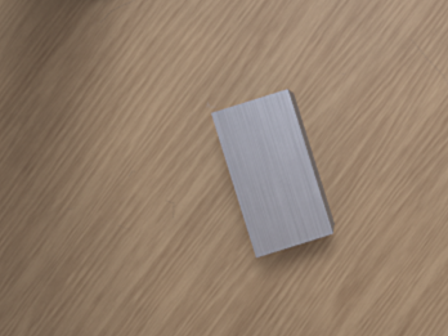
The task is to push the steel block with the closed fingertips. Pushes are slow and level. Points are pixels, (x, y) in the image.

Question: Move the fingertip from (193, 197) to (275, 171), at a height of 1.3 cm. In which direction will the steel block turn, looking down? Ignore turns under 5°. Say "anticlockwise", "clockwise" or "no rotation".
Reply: no rotation
